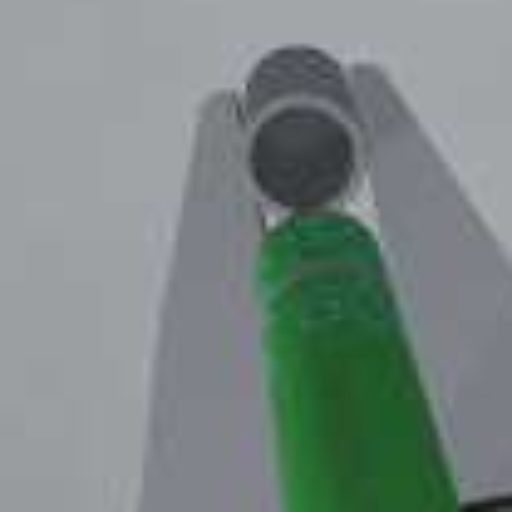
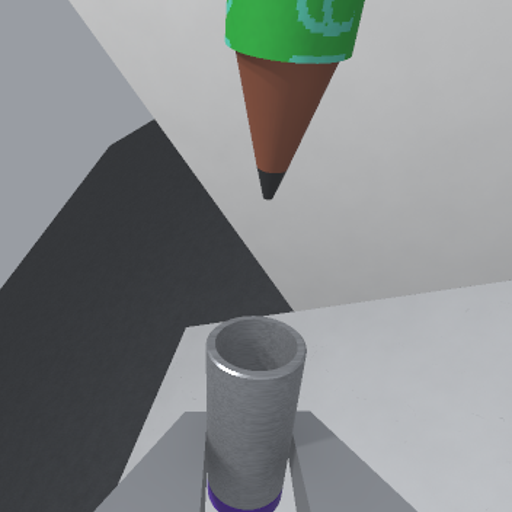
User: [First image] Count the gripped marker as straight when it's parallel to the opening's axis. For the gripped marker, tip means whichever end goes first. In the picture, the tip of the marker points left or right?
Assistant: left
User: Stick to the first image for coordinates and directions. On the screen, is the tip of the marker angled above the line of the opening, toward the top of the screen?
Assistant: Yes
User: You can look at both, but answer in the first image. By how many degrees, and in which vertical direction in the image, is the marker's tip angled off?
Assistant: 8° up
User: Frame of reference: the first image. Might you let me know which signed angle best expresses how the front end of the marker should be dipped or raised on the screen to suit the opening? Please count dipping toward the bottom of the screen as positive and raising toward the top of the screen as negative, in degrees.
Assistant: +8°
